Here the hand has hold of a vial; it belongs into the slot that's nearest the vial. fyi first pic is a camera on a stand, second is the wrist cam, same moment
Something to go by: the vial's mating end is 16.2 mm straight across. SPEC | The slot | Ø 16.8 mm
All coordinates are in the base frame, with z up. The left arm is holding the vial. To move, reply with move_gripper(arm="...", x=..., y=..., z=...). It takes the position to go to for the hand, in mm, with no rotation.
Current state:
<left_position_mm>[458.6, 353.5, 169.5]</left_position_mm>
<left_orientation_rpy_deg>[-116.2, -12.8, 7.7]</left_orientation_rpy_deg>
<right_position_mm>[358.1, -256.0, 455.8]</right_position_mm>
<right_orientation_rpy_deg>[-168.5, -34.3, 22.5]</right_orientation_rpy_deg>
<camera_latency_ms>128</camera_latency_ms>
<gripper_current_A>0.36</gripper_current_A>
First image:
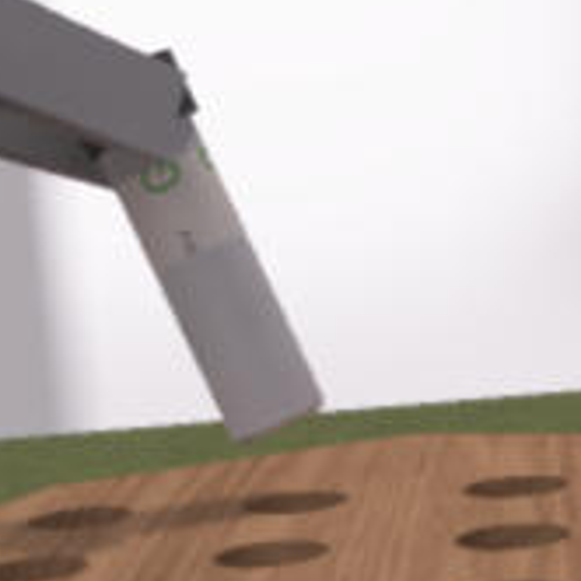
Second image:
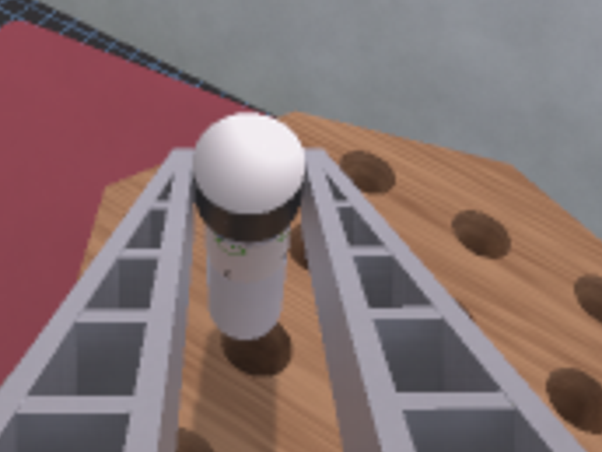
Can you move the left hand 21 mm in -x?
move_gripper(arm="left", x=437.6, y=353.5, z=169.5)
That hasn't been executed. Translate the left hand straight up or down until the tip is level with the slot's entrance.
move_gripper(arm="left", x=458.6, y=353.5, z=157.9)
